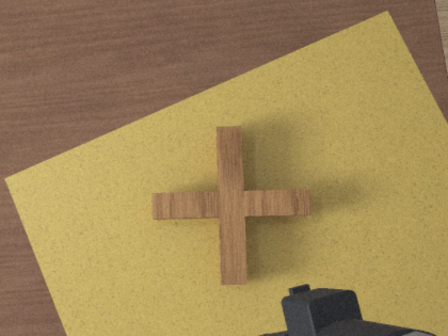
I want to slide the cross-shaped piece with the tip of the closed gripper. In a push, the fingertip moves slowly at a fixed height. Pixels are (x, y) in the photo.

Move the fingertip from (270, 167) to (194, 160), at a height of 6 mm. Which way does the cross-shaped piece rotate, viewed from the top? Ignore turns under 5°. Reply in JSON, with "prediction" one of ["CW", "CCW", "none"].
{"prediction": "CCW"}
